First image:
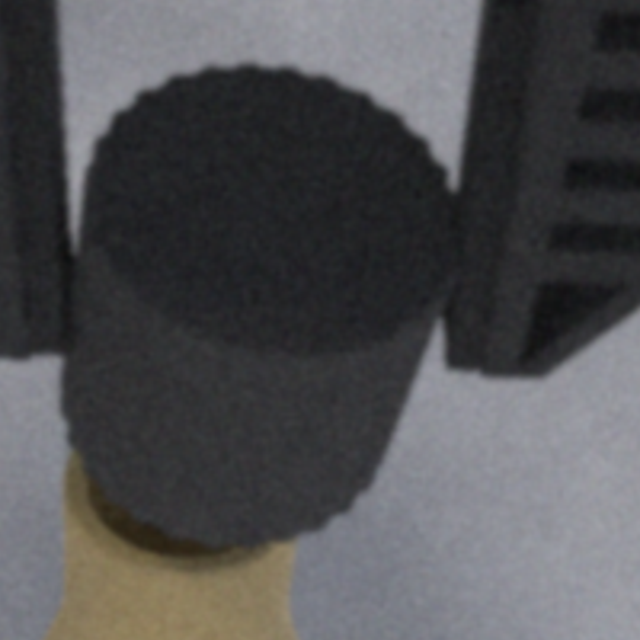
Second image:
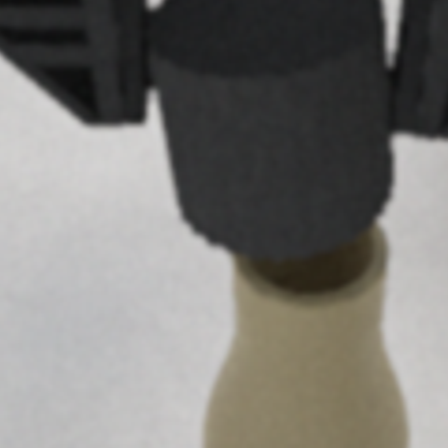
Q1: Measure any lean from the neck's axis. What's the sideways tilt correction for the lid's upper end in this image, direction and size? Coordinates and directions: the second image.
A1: Right, 5°
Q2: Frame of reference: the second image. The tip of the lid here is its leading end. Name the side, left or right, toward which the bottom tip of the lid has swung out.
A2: right
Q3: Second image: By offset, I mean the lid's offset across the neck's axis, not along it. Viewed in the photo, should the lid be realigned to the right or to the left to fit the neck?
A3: Right
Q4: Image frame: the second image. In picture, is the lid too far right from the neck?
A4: No
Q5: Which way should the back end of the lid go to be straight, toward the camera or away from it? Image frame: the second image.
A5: Toward the camera, by 6°.
